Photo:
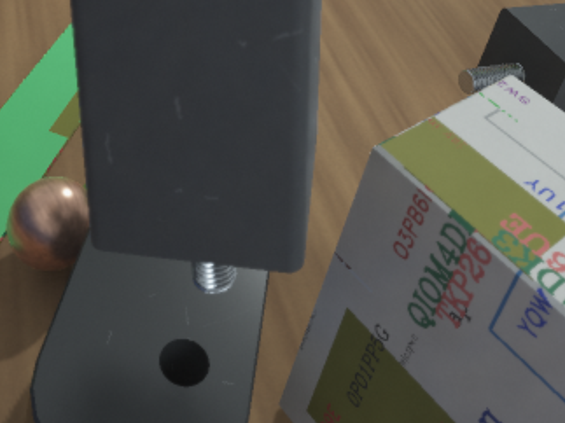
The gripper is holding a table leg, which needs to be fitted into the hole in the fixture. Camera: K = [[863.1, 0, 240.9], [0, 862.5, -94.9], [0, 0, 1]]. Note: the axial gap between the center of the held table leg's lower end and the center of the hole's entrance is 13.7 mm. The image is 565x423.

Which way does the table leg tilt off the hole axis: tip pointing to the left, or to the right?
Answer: Right

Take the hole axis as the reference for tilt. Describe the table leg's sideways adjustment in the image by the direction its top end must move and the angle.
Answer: Right, 11.7°

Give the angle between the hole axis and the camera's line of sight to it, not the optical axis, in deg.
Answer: 35.3

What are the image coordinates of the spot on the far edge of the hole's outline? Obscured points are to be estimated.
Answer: (190, 340)

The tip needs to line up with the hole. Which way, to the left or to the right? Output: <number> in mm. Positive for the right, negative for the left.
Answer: -0.8

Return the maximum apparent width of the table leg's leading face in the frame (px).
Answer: 43

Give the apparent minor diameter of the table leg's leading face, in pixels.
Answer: 36

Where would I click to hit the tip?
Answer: (214, 276)

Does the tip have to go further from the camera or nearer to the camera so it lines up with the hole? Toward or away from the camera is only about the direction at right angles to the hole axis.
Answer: Nearer

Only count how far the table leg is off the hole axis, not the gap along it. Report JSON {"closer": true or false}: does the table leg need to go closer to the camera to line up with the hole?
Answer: {"closer": true}

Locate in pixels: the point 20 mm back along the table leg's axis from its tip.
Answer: (211, 161)

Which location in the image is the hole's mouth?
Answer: (184, 362)

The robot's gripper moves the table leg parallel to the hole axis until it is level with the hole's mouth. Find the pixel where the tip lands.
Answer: (195, 342)
